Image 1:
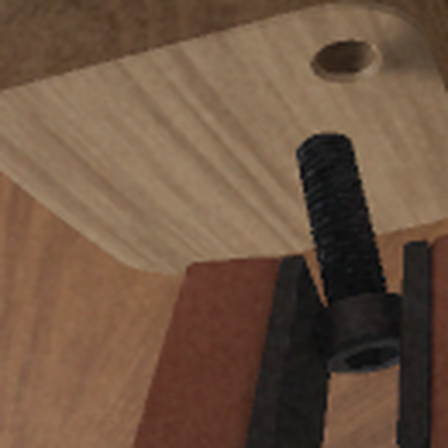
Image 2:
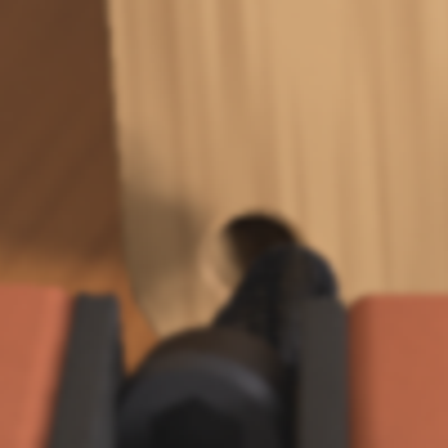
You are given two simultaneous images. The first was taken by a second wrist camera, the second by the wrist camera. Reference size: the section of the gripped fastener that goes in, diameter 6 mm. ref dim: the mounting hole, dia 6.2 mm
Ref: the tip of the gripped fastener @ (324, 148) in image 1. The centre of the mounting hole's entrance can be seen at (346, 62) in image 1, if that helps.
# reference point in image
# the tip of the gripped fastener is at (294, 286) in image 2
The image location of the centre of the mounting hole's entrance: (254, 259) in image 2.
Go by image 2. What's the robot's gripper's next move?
Tilt the gripped fastener's back end 5.4° right and 3.6° towards the camera, pivoting on its tip. Move the gripped fastener 3.0 mm left and 2.3 mm away from the camera. Then guide it straight in.
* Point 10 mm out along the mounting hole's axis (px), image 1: (355, 143)
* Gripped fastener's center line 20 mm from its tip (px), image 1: (365, 328)
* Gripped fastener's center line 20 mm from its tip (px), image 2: (212, 420)
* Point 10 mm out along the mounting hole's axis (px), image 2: (235, 307)
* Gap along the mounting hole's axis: 9.0 mm
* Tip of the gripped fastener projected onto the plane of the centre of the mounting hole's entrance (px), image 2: (307, 243)
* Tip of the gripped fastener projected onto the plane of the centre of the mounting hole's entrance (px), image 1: (317, 76)

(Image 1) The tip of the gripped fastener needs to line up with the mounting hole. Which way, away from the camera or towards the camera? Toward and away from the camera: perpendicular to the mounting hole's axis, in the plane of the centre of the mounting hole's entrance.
Towards

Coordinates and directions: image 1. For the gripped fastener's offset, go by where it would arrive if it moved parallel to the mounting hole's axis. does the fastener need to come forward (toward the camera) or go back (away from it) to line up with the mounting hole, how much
forward, 1.9 mm
